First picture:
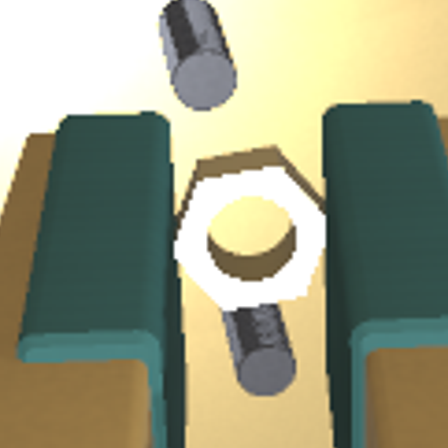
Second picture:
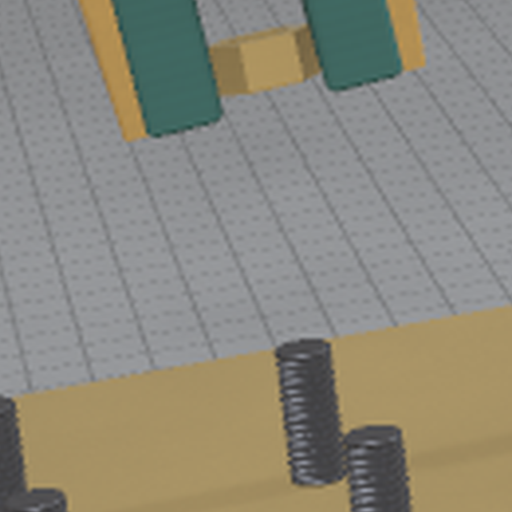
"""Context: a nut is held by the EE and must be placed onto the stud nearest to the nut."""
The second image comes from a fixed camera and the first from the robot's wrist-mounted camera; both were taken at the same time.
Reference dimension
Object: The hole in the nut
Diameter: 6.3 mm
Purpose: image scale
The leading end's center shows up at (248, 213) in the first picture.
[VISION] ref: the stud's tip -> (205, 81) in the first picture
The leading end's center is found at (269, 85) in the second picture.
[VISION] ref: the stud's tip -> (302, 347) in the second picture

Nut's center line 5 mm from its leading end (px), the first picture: (251, 238)
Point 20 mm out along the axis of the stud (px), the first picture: (235, 185)
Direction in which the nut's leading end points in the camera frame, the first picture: [-0.06, -0.28, 0.96]
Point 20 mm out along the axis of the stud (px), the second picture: (278, 157)
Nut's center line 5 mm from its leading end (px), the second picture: (258, 36)
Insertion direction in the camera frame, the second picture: [0.10, 0.96, 0.26]
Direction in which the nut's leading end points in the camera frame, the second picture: [0.20, 0.97, 0.13]
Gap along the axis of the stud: 27.2 mm
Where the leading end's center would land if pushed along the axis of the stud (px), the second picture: (301, 343)
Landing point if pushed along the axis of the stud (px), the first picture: (204, 66)
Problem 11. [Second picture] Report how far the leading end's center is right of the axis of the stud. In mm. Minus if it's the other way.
0.0
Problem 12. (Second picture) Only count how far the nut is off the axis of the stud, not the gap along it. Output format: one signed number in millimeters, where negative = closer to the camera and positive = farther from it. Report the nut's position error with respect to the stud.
1.4
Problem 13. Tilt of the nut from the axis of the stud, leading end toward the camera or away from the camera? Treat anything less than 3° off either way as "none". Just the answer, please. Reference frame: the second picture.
Toward
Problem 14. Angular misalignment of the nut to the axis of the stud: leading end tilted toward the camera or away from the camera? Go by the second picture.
Toward
